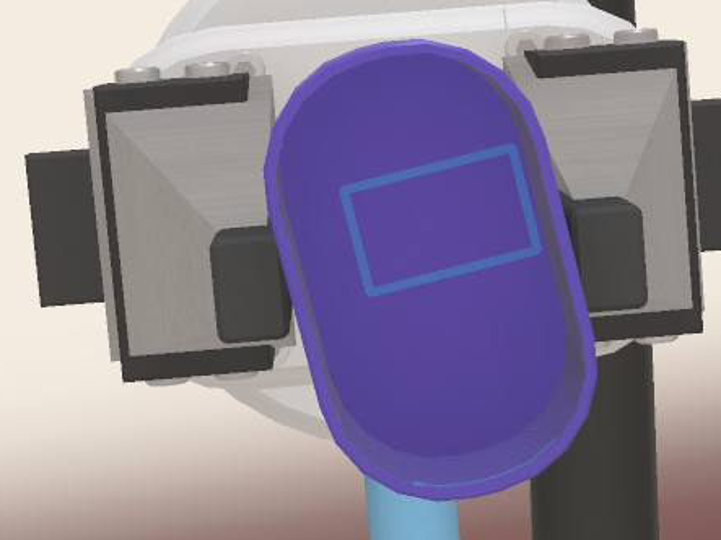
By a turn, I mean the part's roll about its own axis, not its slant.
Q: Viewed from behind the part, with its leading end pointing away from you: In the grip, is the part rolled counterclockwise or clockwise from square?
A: clockwise

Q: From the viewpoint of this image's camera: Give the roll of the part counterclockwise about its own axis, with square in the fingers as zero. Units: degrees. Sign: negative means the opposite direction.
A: 9.5

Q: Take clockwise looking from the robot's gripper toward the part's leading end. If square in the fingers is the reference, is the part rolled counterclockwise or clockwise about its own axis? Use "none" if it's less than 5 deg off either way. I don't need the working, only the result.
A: clockwise
